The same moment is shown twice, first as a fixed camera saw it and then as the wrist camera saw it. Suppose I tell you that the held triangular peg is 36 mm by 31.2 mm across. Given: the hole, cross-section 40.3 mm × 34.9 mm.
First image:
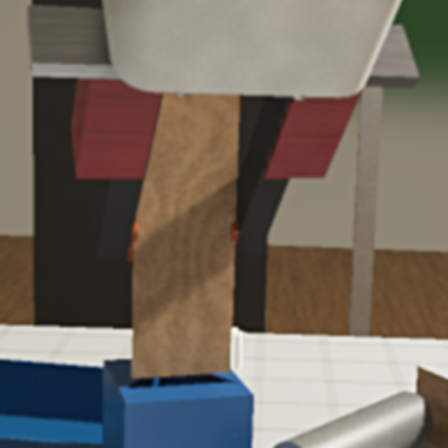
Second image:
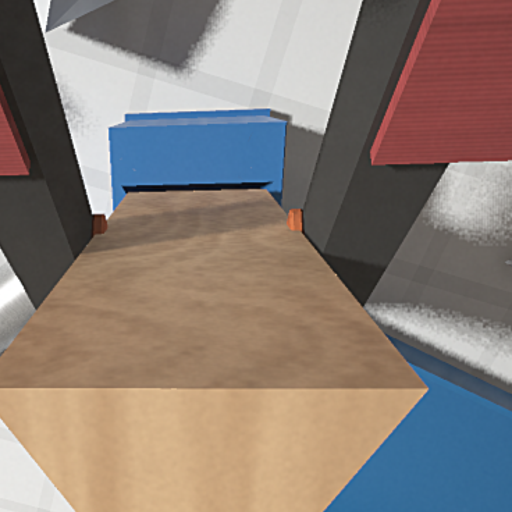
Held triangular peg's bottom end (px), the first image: [175, 366]
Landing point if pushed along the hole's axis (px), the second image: [196, 228]
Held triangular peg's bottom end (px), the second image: [196, 231]
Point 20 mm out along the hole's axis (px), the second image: [196, 244]
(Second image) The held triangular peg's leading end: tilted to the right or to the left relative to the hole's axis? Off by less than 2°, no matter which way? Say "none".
none
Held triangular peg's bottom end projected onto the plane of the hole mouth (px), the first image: [175, 375]
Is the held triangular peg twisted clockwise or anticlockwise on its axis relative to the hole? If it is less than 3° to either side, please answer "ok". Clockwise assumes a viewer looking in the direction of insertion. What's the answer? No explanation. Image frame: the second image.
ok
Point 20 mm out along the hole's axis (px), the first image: [176, 323]
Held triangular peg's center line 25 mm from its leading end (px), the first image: [177, 300]
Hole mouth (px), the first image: [175, 375]
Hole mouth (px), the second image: [196, 228]
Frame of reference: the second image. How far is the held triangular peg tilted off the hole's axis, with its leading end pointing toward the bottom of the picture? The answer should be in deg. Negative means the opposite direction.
0
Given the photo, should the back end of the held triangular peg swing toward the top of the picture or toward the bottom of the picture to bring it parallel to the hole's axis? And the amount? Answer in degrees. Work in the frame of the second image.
0°
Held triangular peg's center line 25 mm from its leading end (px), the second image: [196, 252]
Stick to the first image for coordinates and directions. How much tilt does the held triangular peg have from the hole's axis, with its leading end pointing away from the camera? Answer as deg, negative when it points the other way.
0
